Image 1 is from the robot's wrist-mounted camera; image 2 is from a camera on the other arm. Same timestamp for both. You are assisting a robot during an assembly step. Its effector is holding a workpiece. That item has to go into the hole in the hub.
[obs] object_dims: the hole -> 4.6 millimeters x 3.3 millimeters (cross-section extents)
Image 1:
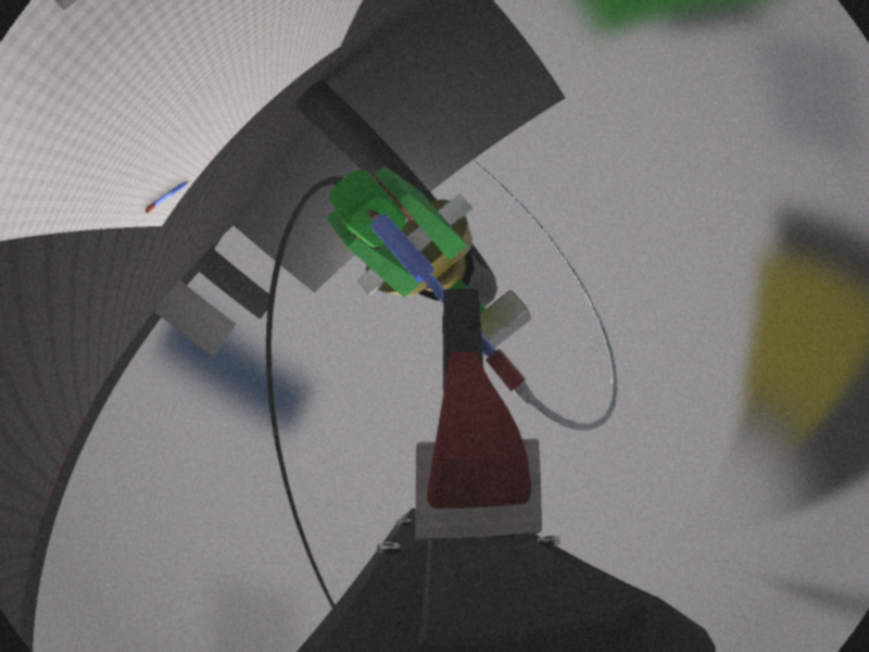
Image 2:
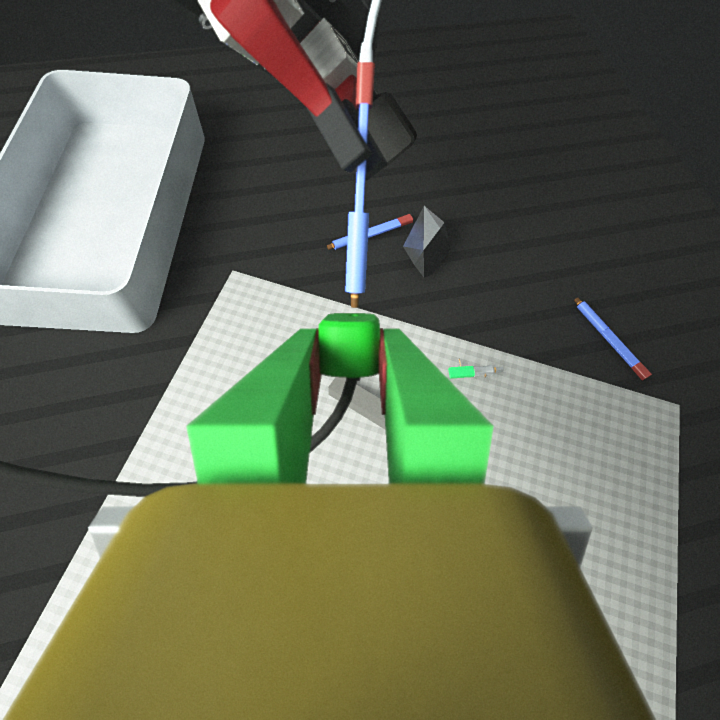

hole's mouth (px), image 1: (374, 215)
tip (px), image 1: (371, 212)
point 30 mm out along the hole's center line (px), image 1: (415, 269)
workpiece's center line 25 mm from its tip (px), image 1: (411, 258)
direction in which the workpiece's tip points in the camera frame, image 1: [-0.61, -0.75, 0.27]
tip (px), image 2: (354, 307)
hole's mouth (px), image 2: (353, 315)
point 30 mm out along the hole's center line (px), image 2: (353, 226)
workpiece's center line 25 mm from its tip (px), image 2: (357, 235)
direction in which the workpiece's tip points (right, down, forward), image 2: [-0.05, 0.96, 0.27]
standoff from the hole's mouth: 2 mm
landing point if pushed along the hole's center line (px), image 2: (354, 313)
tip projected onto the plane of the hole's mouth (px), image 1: (368, 208)
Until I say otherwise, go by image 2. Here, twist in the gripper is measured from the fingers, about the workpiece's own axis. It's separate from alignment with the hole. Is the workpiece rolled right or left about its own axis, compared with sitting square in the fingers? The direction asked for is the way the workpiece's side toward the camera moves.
right
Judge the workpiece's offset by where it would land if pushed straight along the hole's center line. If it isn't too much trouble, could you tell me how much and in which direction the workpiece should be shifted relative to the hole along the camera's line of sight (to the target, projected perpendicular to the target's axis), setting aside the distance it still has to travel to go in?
5 mm toward the camera
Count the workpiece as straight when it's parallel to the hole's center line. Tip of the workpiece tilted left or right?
Left
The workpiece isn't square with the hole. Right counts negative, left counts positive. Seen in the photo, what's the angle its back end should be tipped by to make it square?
2°
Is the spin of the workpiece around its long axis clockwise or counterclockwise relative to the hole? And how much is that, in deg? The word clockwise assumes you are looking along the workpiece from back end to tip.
Hard to tell from this view: somewhere between 3° clockwise and 34° counterclockwise. A closer look or another angle would help.
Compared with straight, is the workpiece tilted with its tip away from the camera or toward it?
It's tilted with its tip away from the camera.
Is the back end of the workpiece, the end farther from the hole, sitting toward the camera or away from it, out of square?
Toward the camera
